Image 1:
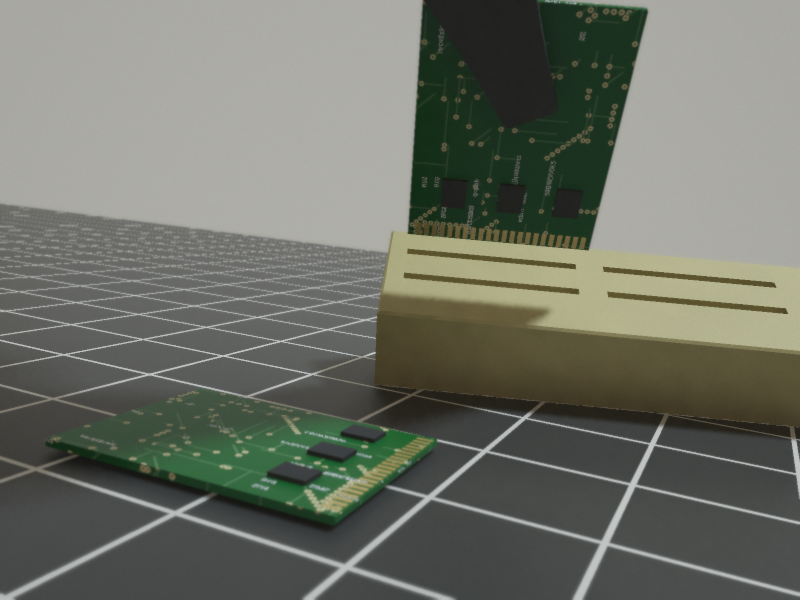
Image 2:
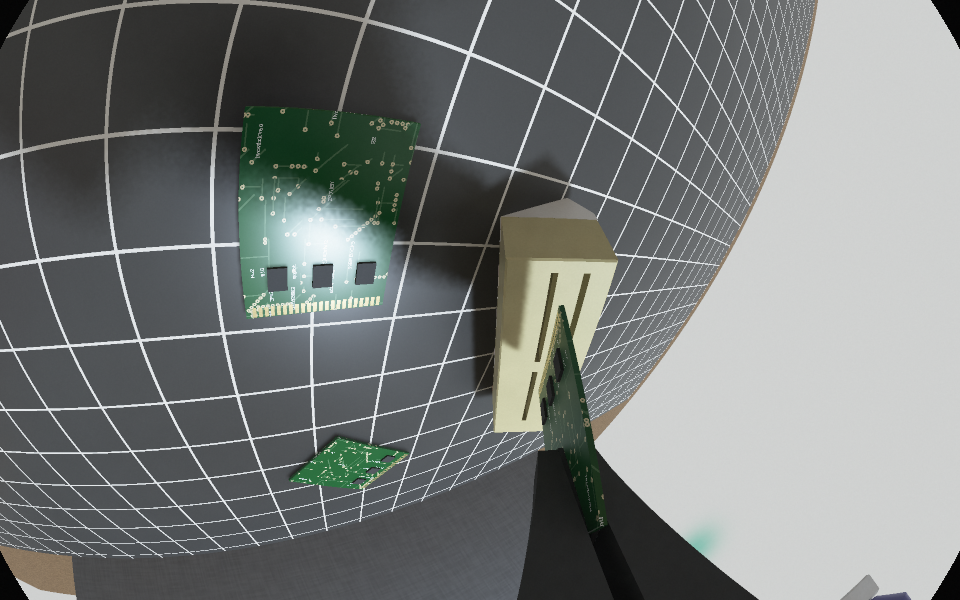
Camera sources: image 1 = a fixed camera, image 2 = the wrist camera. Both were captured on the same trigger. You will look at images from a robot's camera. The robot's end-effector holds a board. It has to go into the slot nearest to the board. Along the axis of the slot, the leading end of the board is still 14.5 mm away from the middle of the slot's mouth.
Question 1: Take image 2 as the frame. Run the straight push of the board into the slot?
Yes. It's lined up and straight, so push it straight in.
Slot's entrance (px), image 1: (491, 283)
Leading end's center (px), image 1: (497, 240)
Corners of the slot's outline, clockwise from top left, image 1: (404, 272), (578, 288), (579, 294), (403, 278)
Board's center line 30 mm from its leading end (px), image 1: (513, 136)
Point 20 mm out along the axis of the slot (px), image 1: (500, 222)
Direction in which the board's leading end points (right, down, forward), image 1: [-0.05, 0.77, 0.64]
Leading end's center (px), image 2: (549, 354)
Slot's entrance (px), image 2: (545, 323)
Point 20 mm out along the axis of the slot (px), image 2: (552, 367)
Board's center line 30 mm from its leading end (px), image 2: (561, 434)
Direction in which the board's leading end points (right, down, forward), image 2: [0.00, -0.68, 0.73]
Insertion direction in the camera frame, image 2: [0.00, -0.68, 0.73]
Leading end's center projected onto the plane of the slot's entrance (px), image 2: (544, 323)
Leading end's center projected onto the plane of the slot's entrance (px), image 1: (490, 284)
